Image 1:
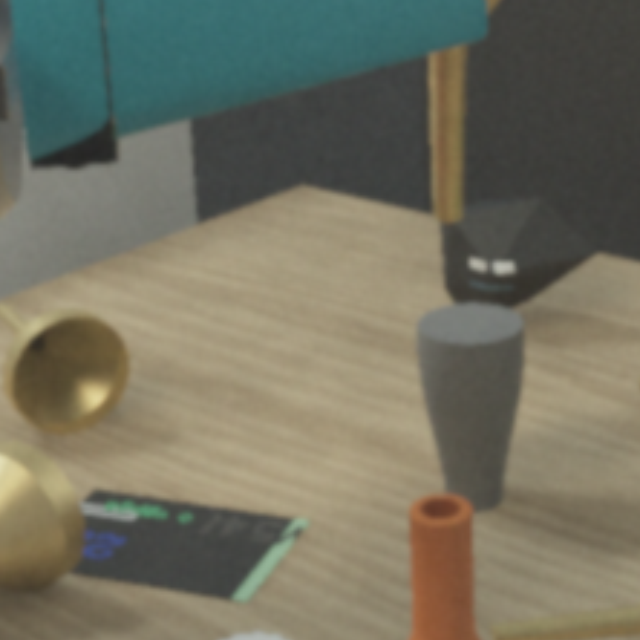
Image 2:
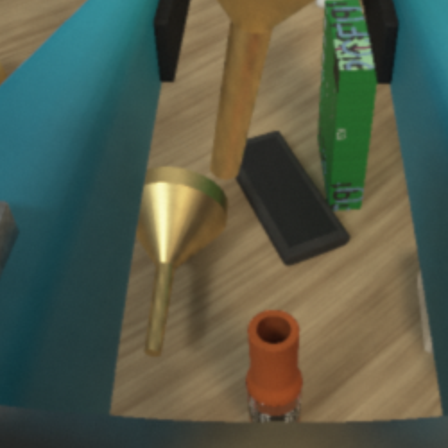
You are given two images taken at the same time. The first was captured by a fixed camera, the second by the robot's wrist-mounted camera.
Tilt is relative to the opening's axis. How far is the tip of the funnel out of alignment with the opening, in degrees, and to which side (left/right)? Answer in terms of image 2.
9 degrees, left
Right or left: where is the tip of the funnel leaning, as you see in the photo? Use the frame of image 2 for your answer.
left
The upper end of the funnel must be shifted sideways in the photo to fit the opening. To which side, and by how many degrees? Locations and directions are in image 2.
Left, 9°
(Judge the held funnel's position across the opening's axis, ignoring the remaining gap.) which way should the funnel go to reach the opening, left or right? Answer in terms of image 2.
right
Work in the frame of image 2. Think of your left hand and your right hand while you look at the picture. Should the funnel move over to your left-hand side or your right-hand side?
It should move over to the right-hand side.
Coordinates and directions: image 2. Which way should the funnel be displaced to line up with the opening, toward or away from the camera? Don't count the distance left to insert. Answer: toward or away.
toward
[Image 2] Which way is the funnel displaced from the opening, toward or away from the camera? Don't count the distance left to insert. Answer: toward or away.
away
